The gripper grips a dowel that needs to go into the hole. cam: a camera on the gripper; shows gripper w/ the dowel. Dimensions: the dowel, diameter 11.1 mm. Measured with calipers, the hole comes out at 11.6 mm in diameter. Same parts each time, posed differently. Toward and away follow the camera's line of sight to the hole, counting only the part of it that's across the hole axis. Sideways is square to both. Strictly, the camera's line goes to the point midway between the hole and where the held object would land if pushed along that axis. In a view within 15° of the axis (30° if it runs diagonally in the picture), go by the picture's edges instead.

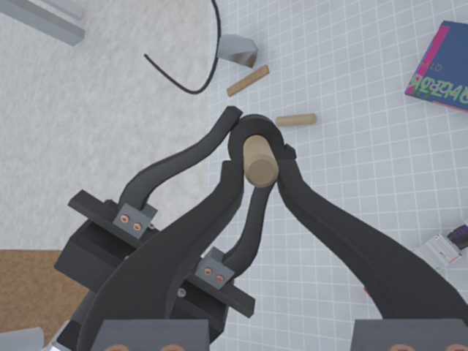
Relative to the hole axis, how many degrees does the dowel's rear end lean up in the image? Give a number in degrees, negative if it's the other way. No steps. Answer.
0.0
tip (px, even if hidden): [256, 147]

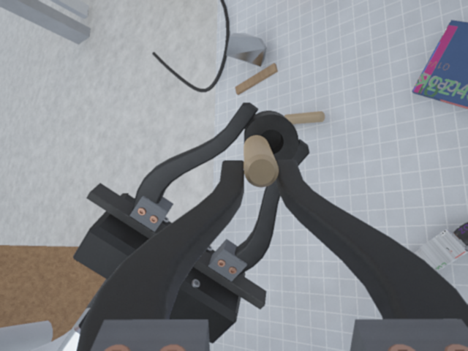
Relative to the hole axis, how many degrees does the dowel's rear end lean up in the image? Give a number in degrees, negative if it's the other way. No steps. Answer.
+0.2
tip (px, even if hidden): [256, 147]

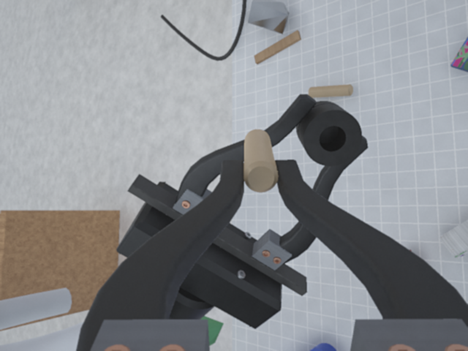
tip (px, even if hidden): [257, 140]

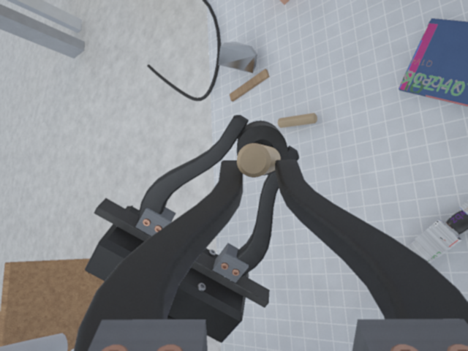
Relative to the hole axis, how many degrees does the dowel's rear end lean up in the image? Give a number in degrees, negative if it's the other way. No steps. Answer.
+11.5
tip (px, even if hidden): [268, 159]

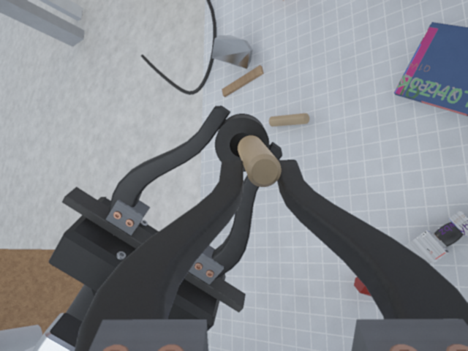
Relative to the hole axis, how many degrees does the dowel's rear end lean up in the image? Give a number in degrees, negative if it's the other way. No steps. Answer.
+0.2
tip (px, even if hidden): [250, 147]

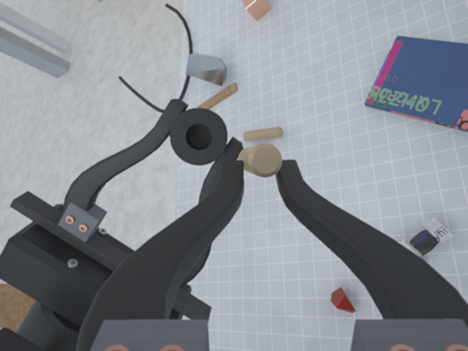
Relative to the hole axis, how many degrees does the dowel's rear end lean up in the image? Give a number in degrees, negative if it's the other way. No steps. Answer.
+6.7
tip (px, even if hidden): [250, 159]

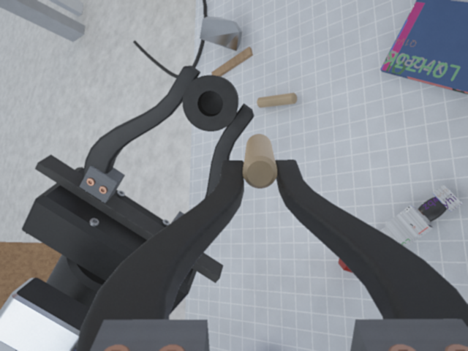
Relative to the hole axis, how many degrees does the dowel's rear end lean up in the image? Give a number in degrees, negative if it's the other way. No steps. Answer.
-1.3
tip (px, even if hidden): [258, 145]

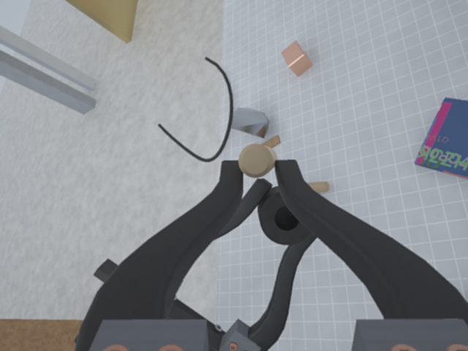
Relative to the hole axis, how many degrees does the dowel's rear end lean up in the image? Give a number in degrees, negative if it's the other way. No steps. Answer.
+1.0
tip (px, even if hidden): [264, 158]
